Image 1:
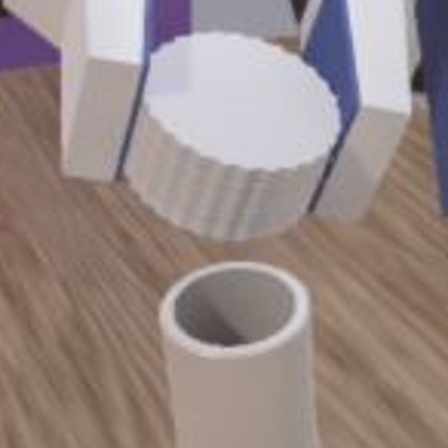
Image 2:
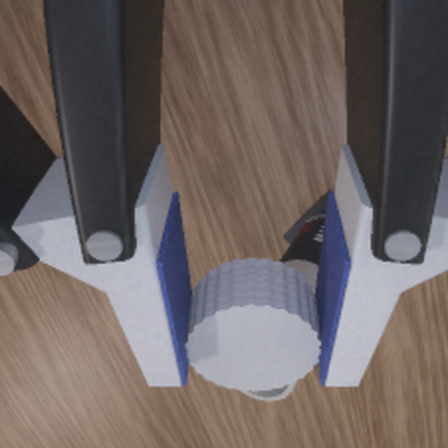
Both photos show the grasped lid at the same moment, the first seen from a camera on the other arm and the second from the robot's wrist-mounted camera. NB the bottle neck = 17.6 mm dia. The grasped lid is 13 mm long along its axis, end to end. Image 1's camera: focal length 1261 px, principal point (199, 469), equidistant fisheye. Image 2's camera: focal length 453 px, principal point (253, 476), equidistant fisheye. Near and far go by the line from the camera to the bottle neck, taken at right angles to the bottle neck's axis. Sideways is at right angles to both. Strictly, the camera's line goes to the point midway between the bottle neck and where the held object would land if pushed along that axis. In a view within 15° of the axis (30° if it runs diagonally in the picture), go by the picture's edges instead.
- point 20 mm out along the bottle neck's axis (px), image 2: (231, 434)
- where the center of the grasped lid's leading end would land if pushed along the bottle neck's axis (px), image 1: (221, 198)
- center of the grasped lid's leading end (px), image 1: (218, 168)
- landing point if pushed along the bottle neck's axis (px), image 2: (260, 294)
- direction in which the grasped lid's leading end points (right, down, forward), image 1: [-0.22, 0.51, 0.83]
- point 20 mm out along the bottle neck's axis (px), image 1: (220, 162)
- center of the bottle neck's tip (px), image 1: (234, 306)
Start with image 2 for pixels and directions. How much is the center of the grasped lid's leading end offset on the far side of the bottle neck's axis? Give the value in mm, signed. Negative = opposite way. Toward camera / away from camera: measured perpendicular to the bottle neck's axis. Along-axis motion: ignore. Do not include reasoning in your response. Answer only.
-20.7
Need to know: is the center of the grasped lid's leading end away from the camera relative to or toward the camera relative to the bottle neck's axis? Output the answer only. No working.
toward
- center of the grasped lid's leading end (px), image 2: (253, 305)
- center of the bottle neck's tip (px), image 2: (260, 374)
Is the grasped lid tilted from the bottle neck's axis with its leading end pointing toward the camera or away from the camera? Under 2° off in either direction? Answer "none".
toward
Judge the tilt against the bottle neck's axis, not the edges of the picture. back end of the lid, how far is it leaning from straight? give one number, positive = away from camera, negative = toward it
+5°
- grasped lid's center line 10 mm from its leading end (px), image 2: (253, 342)
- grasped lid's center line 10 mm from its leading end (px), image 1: (237, 112)
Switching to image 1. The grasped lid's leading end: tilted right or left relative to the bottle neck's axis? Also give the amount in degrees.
18° left
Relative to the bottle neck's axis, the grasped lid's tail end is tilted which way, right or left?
right
